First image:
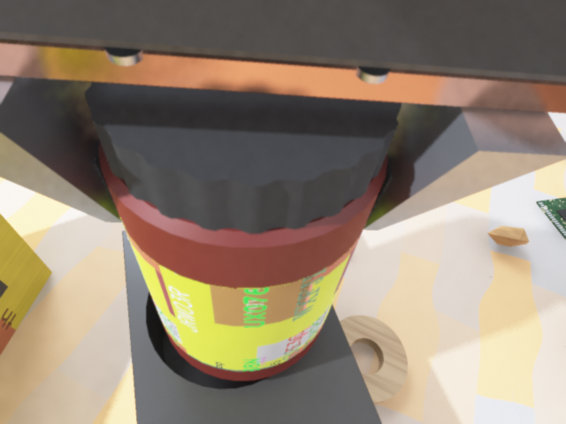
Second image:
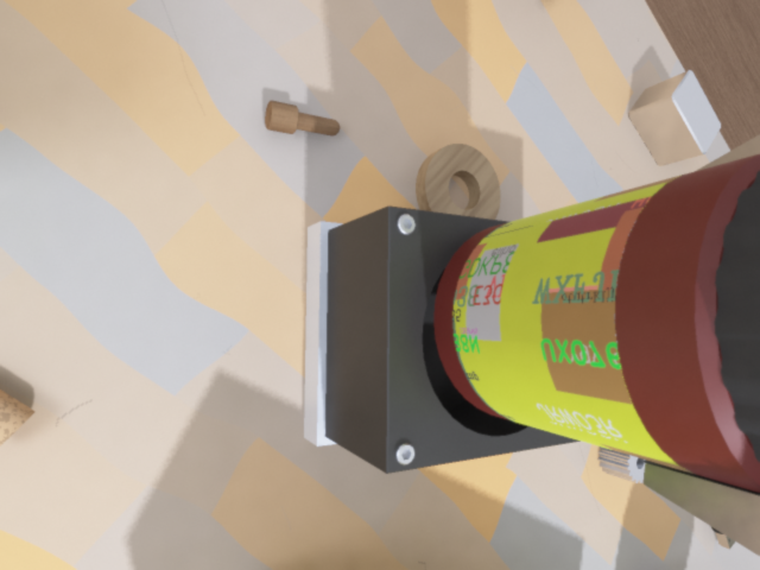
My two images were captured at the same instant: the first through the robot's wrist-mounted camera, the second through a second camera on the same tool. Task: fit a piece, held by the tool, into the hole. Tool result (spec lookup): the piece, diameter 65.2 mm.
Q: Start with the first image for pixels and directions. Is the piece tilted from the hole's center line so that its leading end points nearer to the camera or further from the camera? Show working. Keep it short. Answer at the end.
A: If it were straight, the piece would be seen about 23° from end-on
It's seen about 27° from end-on
Its back end leans 27 - 23 = 4° further from the camera, so its leading end points nearer to the camera
So: Nearer
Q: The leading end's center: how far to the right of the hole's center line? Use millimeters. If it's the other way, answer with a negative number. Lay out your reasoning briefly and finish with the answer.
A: Leading end at [245, 297], hole at [230, 300]
Gap along the axis ≈ 2.9 mm
Pushed straight in, it lands at [245, 300]
Its miss has a component of 14.9 px to the right
Scale that way ≈ 2.44 px/mm
Offset = 14.9 / 2.44 = 6.1 mm
So: 6.1
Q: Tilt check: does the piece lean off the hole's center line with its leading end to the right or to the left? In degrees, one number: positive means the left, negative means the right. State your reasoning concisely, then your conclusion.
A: Leading end at [245, 297]
50 mm back along its center line: [247, 220]
If it were straight, that would be at [248, 228]
The difference has a component of 1.3 px to the left
At about 3.35 px/mm, that's 1.3 / 3.35 = 0.4 mm
Its back end leans asin(0.4 / 50) = 0° that way
So: 0
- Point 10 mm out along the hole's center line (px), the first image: [230, 289]
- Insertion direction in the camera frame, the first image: [-0.10, 0.60, 0.80]
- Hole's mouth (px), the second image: [503, 337]
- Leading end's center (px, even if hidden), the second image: [513, 320]
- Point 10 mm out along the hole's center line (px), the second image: [525, 338]
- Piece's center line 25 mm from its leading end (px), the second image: [569, 320]
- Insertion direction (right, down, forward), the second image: [-0.47, 0.05, 0.88]
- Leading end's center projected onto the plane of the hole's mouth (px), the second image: [507, 319]
